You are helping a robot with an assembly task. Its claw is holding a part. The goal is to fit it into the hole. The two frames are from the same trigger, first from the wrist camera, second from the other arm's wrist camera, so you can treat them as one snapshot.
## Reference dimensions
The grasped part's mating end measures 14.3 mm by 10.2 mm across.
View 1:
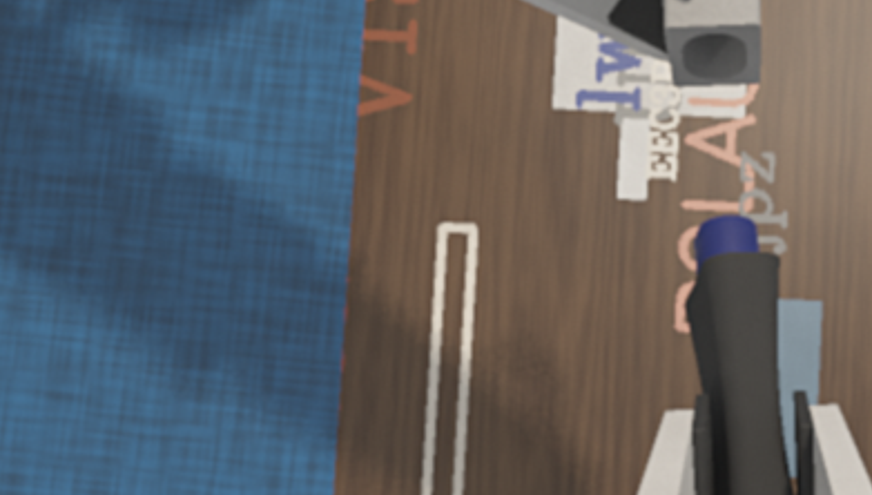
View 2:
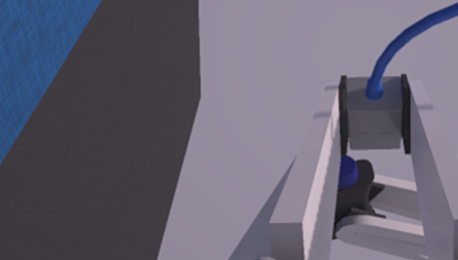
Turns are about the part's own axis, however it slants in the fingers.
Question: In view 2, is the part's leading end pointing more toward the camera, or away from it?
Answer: Toward

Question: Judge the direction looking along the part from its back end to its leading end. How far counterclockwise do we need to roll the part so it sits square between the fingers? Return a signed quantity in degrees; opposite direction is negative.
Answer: 13
